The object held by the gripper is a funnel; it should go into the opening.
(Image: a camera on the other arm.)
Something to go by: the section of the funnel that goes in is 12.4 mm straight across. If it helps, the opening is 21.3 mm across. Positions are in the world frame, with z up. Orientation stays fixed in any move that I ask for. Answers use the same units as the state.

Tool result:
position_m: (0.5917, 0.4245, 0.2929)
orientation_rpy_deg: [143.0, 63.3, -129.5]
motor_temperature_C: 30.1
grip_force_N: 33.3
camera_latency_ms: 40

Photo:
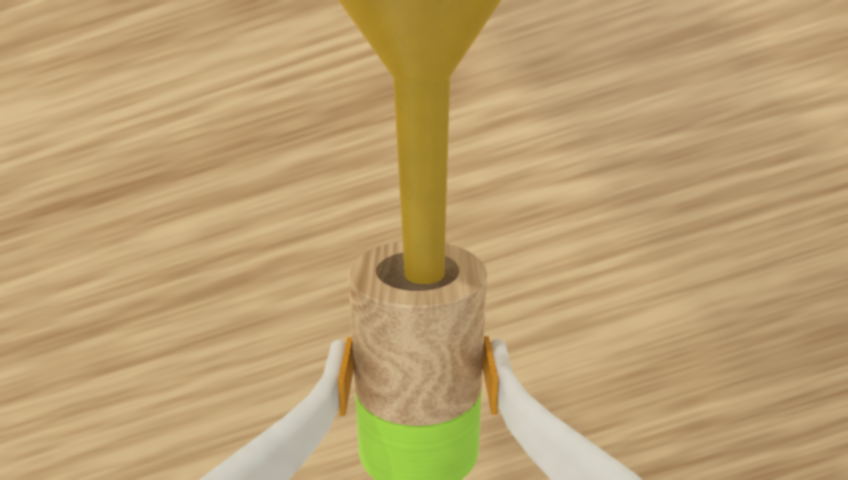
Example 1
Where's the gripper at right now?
(0.5917, 0.4245, 0.2929)
